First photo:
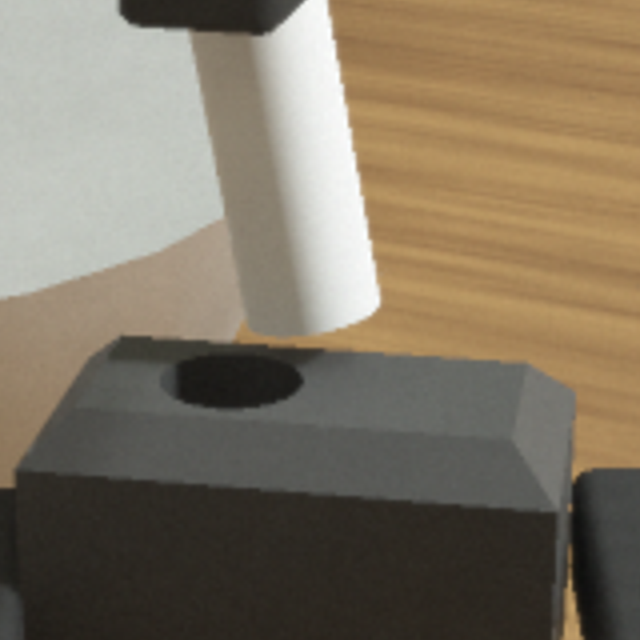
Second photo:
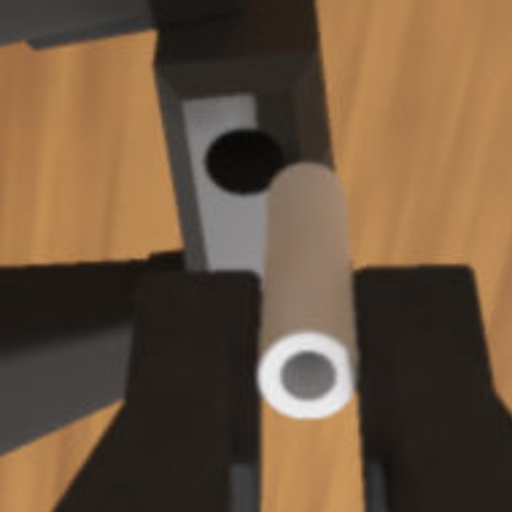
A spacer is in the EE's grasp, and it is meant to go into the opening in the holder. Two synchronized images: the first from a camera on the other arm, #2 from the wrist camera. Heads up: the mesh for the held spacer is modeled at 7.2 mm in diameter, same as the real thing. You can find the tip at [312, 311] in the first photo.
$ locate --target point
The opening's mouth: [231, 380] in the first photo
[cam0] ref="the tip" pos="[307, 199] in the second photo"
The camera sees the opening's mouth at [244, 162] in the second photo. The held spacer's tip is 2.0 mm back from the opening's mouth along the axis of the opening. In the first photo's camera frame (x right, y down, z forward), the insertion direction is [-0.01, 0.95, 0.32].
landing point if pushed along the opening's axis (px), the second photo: [306, 187]
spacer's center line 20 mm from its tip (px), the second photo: [307, 300]
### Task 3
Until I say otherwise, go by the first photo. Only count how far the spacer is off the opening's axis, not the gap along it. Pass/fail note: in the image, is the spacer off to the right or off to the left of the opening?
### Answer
Off to the right
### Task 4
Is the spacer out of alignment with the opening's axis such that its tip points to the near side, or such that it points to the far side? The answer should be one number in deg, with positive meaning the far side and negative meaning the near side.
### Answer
-2
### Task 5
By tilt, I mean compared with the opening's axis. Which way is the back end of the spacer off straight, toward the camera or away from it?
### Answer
Away from the camera, by 2°.
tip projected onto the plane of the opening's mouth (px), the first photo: [312, 346]
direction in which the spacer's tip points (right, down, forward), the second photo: [0.00, -0.32, 0.95]
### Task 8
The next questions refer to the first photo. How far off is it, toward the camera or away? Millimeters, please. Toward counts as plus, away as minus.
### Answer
-4.7 mm
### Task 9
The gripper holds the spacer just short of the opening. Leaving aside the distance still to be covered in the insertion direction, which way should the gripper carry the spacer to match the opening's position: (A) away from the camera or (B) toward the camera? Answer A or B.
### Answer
B
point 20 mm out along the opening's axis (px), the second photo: [240, 298]
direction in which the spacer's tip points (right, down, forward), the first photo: [0.18, 0.94, 0.28]
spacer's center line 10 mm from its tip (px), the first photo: [278, 130]
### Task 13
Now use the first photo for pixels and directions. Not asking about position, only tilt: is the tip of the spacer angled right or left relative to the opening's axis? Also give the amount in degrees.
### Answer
11° right
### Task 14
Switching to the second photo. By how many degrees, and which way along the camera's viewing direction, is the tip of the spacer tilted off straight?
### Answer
11° away from the camera
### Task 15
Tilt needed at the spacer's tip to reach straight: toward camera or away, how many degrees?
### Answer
Toward, 11°
